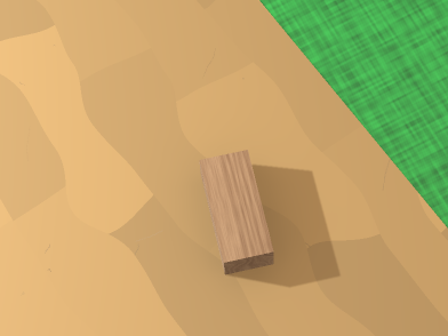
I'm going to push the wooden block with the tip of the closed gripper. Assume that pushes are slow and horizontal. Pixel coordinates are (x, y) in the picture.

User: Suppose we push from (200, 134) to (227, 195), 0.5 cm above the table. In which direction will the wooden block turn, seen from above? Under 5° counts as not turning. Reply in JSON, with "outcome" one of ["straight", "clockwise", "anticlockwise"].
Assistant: {"outcome": "straight"}

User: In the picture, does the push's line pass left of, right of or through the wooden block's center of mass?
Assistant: Through it

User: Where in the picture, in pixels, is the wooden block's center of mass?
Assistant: (236, 212)
